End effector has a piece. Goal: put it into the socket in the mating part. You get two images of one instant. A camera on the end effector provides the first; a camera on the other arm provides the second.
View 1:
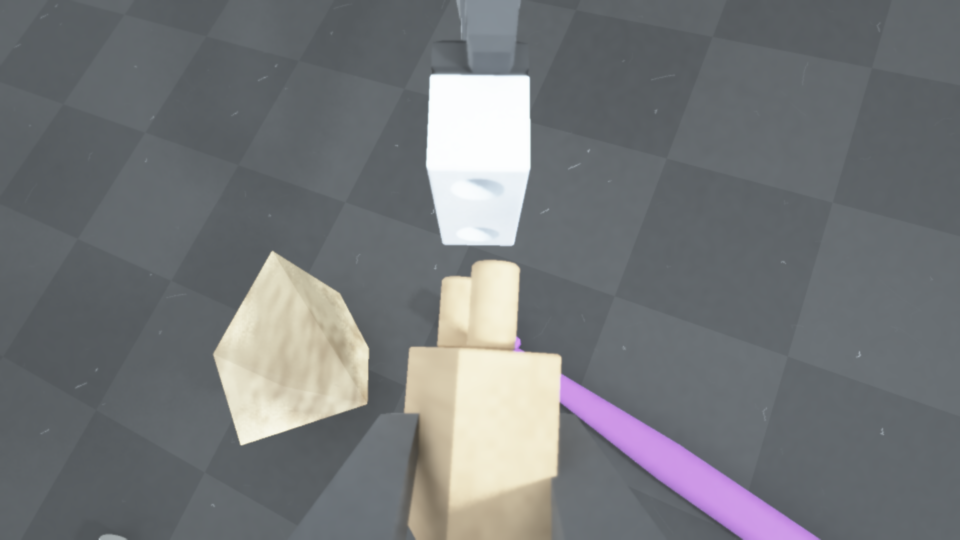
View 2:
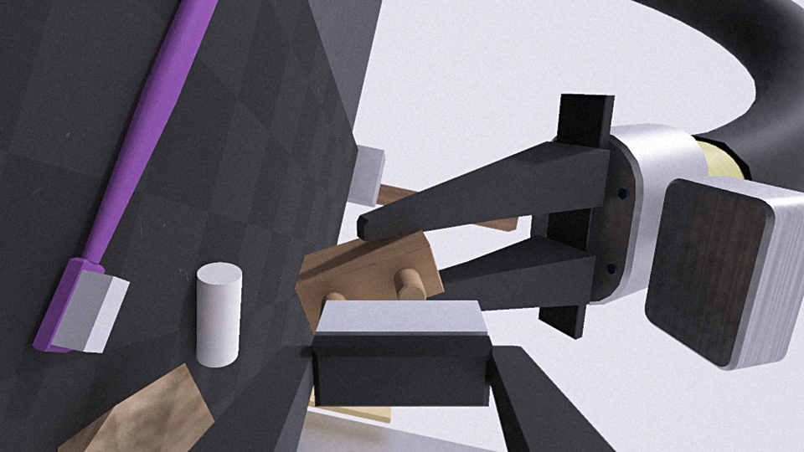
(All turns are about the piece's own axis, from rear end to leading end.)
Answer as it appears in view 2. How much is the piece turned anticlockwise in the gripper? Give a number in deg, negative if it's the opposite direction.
17
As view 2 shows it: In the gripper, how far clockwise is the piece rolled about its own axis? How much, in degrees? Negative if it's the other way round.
-17
